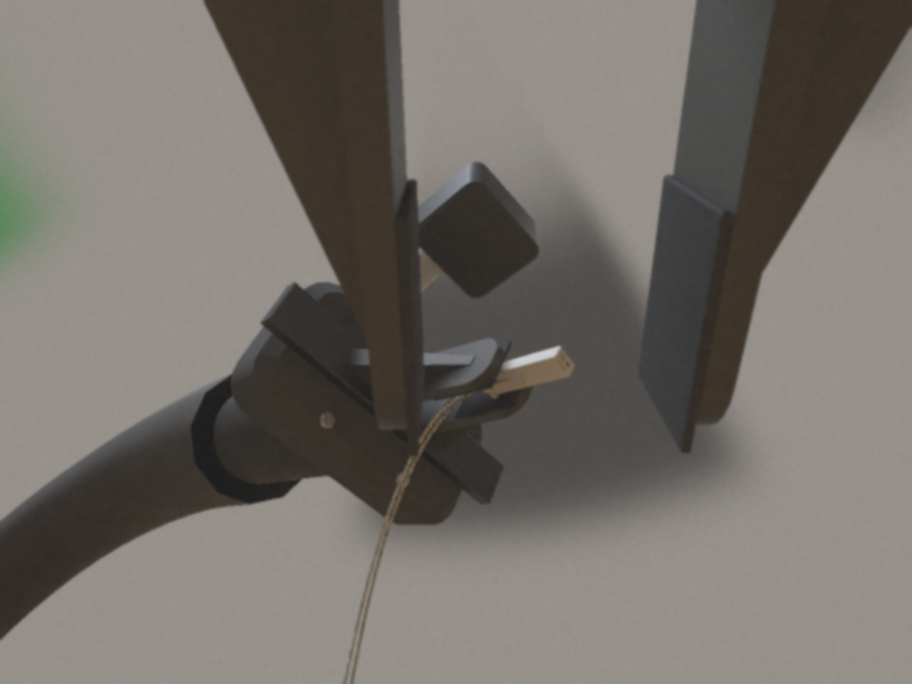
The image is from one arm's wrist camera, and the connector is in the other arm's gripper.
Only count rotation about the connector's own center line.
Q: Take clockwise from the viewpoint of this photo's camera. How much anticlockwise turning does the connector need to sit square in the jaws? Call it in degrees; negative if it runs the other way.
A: 10
